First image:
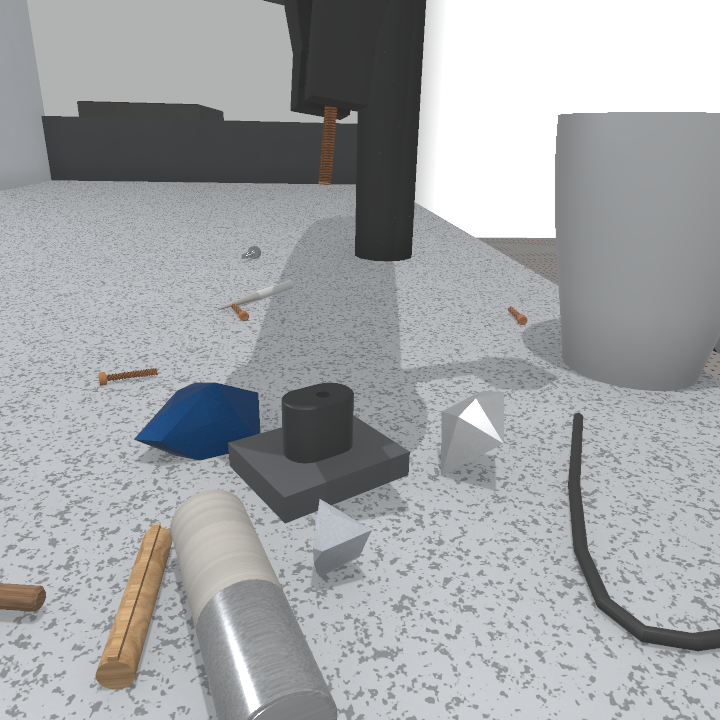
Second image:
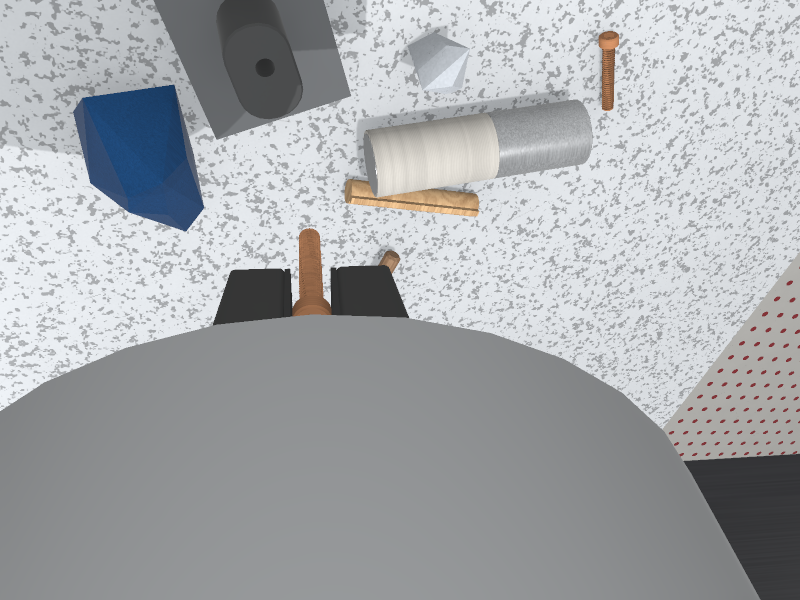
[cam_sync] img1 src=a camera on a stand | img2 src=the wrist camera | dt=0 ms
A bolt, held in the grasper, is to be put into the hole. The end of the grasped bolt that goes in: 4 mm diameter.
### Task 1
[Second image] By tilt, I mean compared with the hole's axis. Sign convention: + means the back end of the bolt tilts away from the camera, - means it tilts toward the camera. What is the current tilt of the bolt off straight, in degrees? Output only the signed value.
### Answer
-9
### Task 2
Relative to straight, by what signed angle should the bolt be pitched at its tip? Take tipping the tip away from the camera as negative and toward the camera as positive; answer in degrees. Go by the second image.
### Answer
+9°
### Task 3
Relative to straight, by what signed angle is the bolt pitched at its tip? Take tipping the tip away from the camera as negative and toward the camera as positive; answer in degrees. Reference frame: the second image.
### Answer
-9°
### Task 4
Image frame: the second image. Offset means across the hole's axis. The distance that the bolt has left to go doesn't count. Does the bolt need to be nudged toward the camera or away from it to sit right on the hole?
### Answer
Away from it
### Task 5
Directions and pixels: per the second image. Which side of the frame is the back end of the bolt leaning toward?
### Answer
Left
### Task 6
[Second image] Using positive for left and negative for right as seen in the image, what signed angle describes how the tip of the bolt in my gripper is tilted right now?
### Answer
-6°
